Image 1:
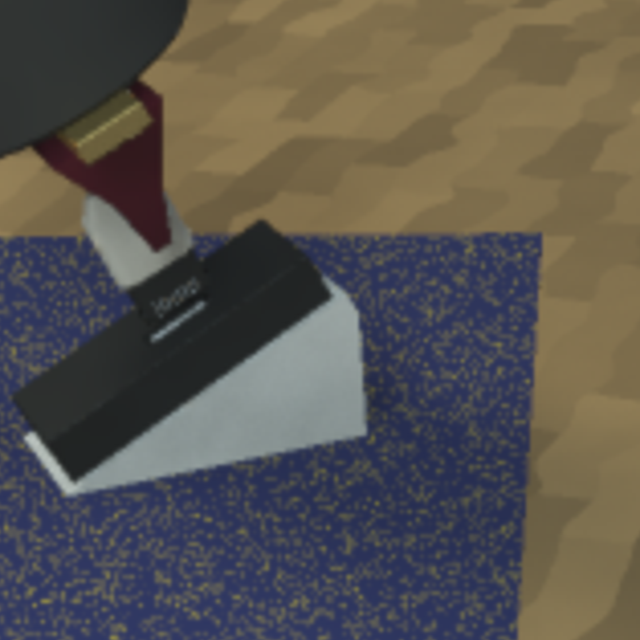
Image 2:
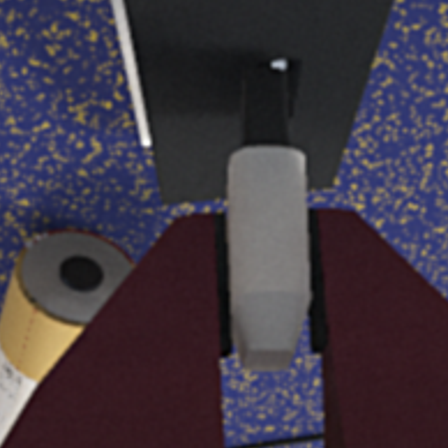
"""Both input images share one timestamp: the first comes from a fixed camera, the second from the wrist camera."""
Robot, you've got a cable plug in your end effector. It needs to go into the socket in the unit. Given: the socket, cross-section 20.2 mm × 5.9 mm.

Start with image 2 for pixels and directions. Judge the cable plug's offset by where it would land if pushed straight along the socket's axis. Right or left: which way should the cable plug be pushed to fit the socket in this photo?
It should be pushed to the right.

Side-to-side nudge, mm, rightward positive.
2.2 mm

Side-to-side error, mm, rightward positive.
-2.2 mm

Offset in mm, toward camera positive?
3.0 mm

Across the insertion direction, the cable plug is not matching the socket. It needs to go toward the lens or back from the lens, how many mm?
Back from the lens, 3.0 mm.

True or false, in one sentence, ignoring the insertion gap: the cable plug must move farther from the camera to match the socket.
True, it must move farther from the camera.

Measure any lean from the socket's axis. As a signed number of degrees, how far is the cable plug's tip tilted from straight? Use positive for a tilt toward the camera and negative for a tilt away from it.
-3°

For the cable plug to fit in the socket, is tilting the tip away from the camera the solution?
No

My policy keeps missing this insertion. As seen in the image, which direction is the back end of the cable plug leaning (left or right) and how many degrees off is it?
Left, 5 degrees

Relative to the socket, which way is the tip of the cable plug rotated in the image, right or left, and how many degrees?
Right, 5 degrees

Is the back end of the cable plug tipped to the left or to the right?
left
